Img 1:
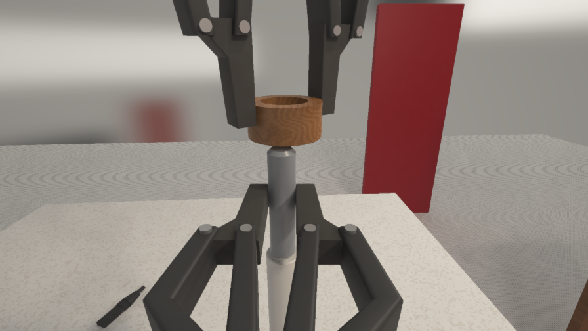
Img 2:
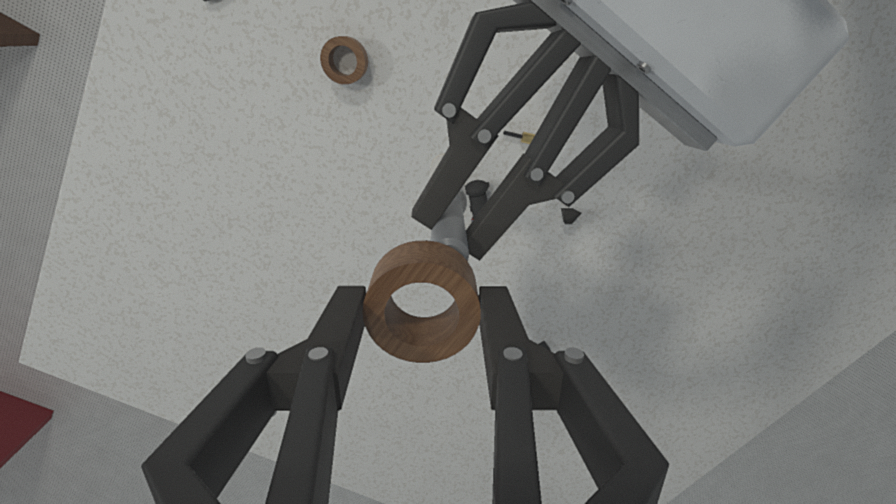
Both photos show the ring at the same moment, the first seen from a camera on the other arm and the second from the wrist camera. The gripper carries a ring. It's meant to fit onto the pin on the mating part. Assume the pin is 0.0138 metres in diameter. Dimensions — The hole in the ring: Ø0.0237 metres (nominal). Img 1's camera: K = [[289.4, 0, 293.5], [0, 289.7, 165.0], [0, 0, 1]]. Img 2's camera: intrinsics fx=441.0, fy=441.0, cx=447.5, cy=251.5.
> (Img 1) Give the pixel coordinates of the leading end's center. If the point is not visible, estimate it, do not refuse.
[284, 135]
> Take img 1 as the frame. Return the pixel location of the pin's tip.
[281, 148]
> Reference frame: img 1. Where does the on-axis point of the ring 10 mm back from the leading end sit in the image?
[284, 115]
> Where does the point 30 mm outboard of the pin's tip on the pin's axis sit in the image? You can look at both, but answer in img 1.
[280, 82]
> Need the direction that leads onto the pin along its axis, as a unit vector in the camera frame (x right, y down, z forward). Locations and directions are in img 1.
[0.00, 0.93, 0.38]
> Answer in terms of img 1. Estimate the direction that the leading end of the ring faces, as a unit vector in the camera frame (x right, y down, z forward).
[0.00, 0.93, 0.38]
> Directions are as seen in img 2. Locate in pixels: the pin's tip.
[449, 258]
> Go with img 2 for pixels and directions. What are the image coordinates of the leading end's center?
[423, 288]
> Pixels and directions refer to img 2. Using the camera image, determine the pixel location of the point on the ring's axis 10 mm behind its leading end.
[422, 303]
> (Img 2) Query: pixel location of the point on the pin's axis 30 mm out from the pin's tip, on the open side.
[451, 303]
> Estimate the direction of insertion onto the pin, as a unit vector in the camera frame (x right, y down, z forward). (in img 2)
[-0.01, -0.41, 0.91]
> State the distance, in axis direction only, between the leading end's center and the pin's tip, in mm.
2.2
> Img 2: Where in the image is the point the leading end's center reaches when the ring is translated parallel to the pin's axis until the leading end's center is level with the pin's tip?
[424, 285]
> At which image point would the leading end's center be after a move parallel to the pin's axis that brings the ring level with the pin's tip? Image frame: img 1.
[284, 139]
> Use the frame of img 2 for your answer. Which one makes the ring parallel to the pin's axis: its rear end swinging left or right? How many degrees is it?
0°
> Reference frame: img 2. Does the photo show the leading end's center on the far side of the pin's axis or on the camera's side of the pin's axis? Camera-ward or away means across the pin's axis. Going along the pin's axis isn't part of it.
Far side
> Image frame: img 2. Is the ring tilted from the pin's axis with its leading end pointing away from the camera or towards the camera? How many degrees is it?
0°
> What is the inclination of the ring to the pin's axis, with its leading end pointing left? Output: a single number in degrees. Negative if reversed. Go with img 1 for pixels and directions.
0
